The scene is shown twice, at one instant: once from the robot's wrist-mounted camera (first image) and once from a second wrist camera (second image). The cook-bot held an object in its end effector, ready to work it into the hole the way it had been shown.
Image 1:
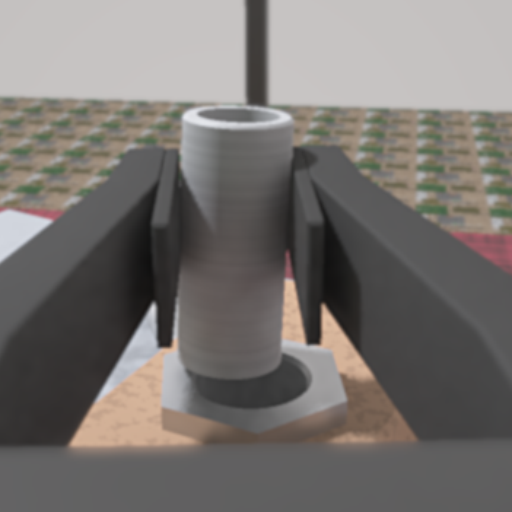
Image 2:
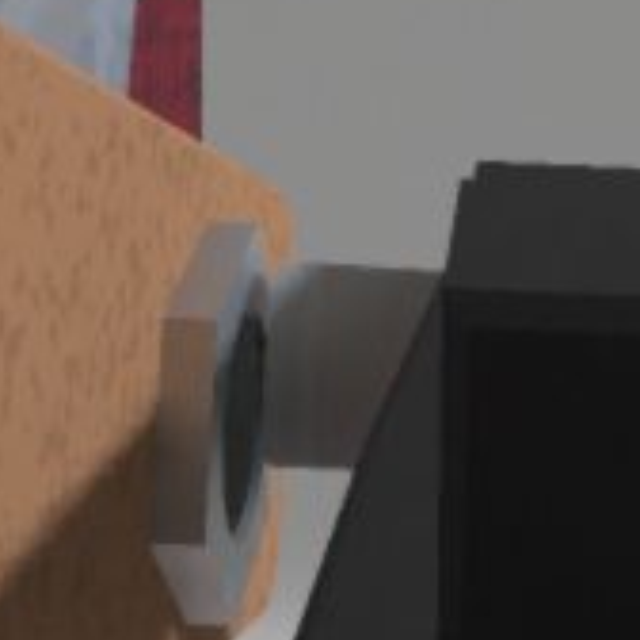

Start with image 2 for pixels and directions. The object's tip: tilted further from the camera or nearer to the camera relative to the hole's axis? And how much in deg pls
nearer, 4°
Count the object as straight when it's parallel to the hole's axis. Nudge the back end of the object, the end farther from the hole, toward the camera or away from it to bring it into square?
Toward the camera
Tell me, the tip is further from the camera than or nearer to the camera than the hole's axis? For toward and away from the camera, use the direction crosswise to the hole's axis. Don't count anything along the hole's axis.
further
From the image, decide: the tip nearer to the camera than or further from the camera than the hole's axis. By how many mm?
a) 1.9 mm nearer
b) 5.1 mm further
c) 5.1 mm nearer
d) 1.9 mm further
d
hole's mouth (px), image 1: (251, 376)
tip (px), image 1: (228, 355)
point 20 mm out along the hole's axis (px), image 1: (250, 278)
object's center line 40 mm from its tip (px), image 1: (237, 152)
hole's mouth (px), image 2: (247, 422)
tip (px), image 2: (274, 362)
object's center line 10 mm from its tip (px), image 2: (377, 369)
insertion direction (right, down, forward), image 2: [-1.00, -0.04, -0.02]
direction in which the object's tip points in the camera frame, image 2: [-0.99, -0.07, -0.09]
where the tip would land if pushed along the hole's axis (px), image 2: (254, 362)
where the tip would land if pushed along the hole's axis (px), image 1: (229, 365)
